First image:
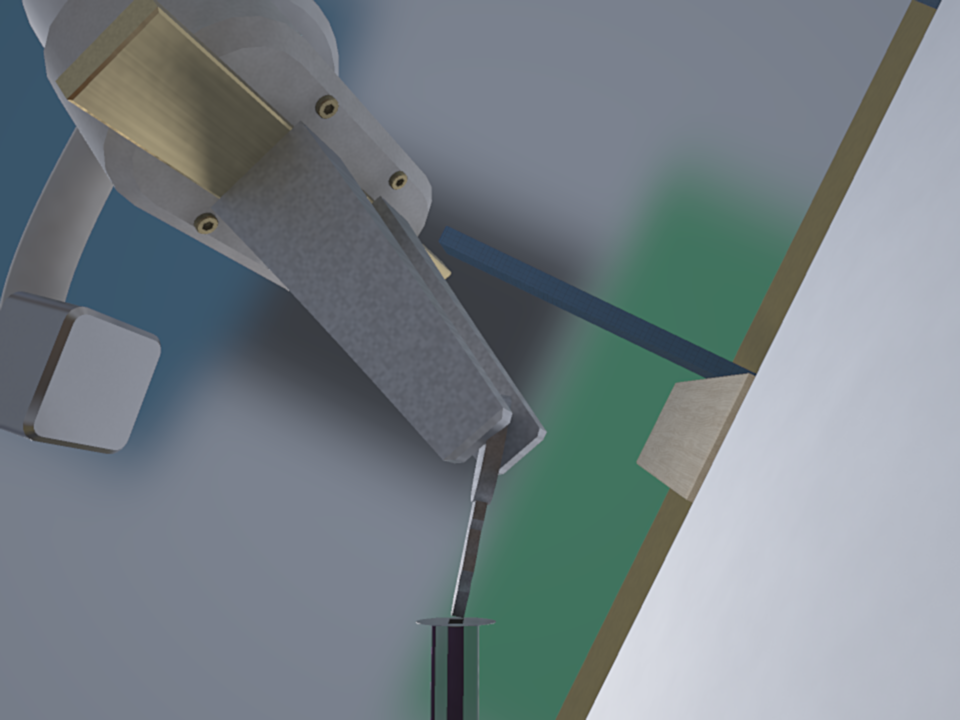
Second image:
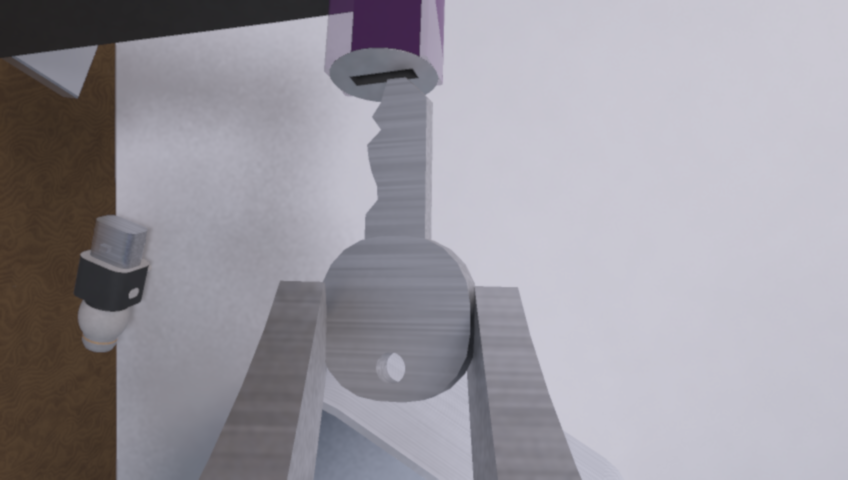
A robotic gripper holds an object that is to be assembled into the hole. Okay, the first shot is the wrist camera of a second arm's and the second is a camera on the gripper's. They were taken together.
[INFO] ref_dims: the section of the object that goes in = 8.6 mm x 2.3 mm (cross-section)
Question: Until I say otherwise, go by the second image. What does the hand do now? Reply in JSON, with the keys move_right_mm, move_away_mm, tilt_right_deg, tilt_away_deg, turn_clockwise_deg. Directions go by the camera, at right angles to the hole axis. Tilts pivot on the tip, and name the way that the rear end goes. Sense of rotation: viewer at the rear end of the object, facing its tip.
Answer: {"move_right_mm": -2.1, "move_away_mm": 0.6, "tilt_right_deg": -2, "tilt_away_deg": -12, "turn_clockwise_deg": 4}
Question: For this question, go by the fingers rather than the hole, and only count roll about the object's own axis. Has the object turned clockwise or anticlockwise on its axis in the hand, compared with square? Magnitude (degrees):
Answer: anticlockwise, 23°
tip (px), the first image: (457, 615)
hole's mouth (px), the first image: (456, 621)
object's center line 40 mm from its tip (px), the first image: (499, 404)
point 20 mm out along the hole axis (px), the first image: (456, 509)
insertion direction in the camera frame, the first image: [0.00, 0.97, -0.23]
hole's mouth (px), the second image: (384, 77)
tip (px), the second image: (399, 81)
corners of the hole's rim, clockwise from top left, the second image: (348, 76), (412, 67), (419, 77), (356, 85)
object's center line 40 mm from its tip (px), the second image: (395, 385)
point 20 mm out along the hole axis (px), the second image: (376, 218)
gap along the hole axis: 0.8 mm
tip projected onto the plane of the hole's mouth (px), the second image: (400, 75)
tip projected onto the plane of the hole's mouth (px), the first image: (457, 620)
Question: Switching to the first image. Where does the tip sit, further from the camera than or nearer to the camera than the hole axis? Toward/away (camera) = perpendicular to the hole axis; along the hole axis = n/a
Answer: further
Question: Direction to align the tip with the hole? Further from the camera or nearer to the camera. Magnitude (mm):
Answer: nearer, 2.2 mm
